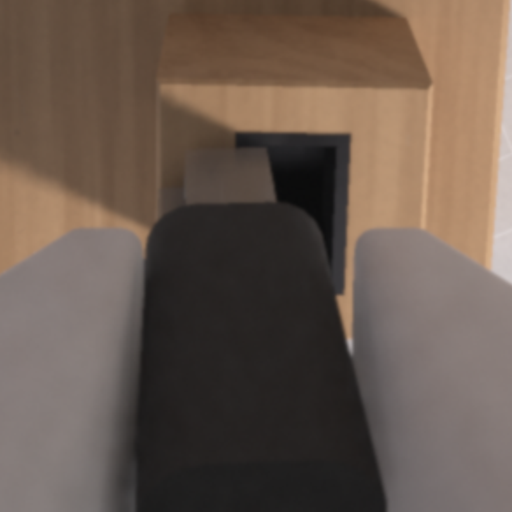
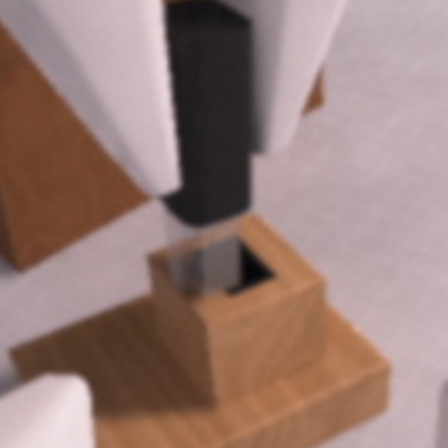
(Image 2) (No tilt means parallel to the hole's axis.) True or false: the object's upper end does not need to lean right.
true
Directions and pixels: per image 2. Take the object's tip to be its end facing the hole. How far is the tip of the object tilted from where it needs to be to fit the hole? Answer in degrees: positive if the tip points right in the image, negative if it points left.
-3°
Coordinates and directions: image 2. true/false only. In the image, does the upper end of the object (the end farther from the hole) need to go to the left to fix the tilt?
true
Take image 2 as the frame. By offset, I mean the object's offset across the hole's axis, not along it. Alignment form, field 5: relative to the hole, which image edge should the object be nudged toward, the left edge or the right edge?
Right edge
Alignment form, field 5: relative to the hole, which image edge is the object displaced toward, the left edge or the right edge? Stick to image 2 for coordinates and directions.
Left edge
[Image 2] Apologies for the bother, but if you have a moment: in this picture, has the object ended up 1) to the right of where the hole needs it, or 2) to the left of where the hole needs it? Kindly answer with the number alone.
2
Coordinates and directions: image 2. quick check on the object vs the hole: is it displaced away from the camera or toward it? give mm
toward the camera, 2.2 mm
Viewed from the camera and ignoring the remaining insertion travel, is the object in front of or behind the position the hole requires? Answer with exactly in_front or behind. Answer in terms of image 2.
in_front
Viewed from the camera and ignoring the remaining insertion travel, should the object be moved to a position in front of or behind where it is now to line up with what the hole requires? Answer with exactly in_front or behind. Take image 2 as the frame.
behind
